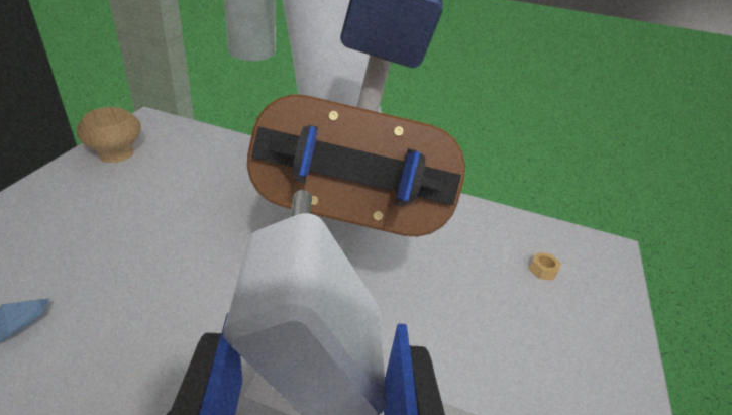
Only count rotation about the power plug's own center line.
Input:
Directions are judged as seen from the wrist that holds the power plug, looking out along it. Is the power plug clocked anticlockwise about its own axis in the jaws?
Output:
Yes

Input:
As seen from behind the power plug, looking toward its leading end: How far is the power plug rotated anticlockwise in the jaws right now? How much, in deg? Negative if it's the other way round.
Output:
31
